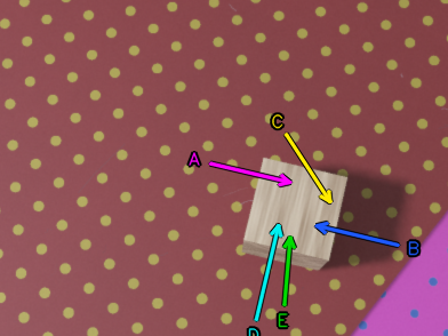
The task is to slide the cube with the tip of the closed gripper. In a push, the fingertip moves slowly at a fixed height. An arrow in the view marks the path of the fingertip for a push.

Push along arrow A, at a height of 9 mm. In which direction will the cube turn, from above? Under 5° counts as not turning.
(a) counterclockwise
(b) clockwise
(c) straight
b
